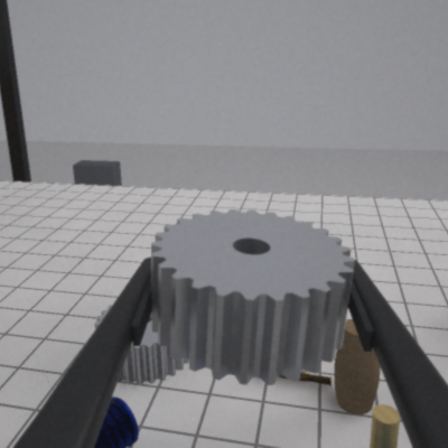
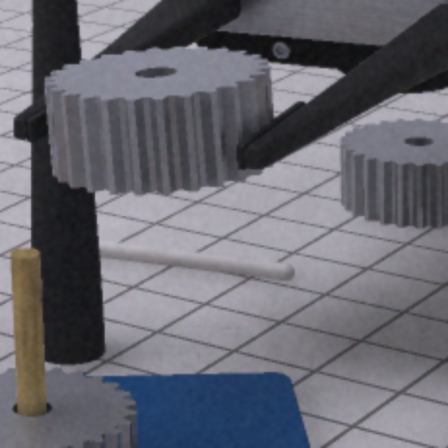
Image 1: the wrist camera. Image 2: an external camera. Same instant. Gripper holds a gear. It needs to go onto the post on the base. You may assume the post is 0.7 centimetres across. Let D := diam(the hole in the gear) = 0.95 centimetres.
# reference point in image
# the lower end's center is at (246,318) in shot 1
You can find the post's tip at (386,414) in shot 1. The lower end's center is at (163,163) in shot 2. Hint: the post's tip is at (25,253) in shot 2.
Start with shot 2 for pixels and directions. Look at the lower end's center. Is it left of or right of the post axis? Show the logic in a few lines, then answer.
Lower end at (163,163), post at (25,253)
Gap along the axis ≈ 27.5 mm
Pushed straight on, it lands at (167,279)
Its miss has a component of 141.5 px right
Scale that way ≈ 4.34 px/mm
Offset = 141.5 / 4.34 = 32.6 mm
So: right
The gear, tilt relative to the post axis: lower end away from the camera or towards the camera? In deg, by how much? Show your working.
If it were straight, the gear would be seen about 72° from end-on
It's seen about 75° from end-on
Its upper end leans 75 - 72 = 3° away from the camera, so its lower end points towards the camera
So: towards, 3°
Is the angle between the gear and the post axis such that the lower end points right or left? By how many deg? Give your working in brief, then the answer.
Lower end at (163,163)
20 mm back along its center line: (156,76)
If it were straight, that would be at (161,77)
The difference has a component of 4.7 px left
At about 4.53 px/mm, that's 4.7 / 4.53 = 1.0 mm
Its upper end leans asin(1.0 / 20) = 3° that way, so its lower end points right
So: right, 3°
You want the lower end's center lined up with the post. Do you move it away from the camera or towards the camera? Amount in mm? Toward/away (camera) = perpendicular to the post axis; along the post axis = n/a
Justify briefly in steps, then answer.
Shot 2: lower end at (163,163), post at (25,253)
Shot 1: lower end at (246,318), post at (386,414)
Let g be the gap along the axis, d the offset away from shot 2's camera, and s the offset to the right in shot 2
s ≈ 32.6 mm
In shot 2 it looks 18.9 mm out along the axis: 0.94 g + 0.35 d - 0.01 s = 18.9
In shot 1 it looks 14.5 mm out along the axis: 0.76 g - 0.45 d - 0.46 s = 14.5
Solving: g = 27.5 mm, d = -19.0 mm
So: away, 19.0 mm
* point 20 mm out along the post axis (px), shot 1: (392,350)
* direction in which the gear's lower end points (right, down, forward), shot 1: [-0.04, 0.95, 0.31]
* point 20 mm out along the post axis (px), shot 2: (21,172)
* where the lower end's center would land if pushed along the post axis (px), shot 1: (246,404)
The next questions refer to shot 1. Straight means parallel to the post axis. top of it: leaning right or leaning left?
right
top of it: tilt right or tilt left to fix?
left
